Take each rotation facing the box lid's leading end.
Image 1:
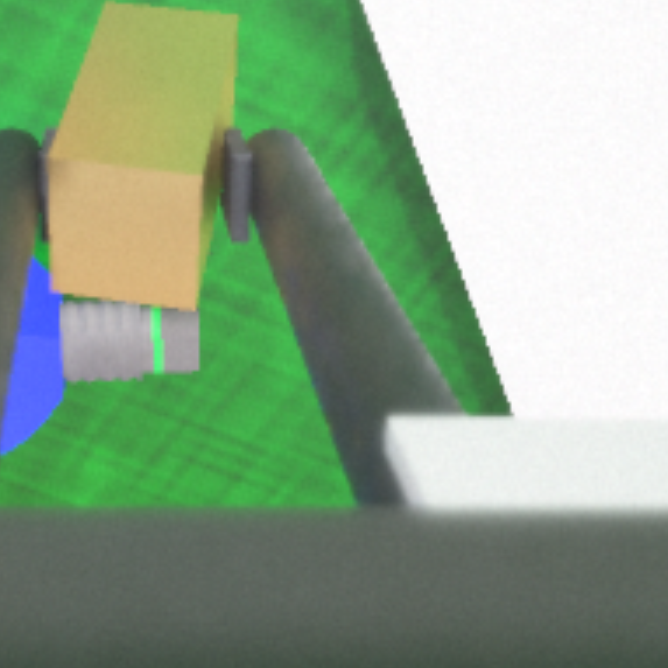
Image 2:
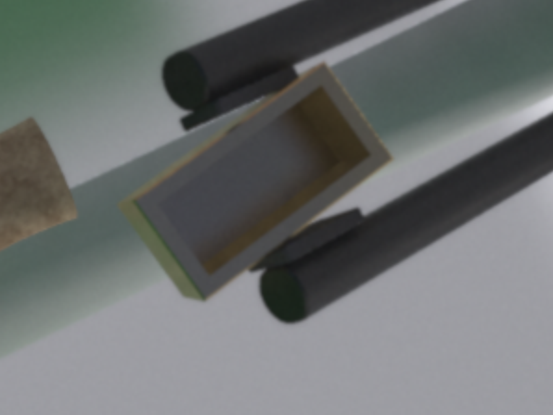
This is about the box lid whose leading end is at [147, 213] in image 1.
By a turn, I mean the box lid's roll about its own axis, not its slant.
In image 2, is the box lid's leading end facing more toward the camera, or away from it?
toward
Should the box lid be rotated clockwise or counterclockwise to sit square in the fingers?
clockwise
